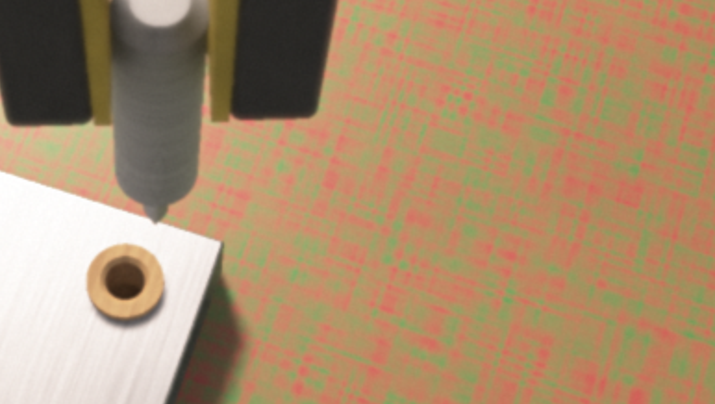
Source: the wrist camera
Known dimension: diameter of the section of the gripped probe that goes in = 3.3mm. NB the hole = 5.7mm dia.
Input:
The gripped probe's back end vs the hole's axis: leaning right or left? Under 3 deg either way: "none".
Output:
none

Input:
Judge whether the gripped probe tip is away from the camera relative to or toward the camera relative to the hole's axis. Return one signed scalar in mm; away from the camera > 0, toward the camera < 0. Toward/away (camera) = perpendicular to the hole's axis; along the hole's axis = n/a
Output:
0

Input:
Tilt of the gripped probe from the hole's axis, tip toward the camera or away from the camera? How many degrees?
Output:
Toward, 2 deg
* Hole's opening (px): (124, 279)
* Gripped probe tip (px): (155, 223)
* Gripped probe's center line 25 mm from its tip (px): (157, 132)
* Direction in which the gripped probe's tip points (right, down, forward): [0.00, 0.46, 0.89]
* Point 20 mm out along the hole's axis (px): (120, 224)
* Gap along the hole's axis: 20 mm
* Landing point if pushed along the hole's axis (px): (157, 279)
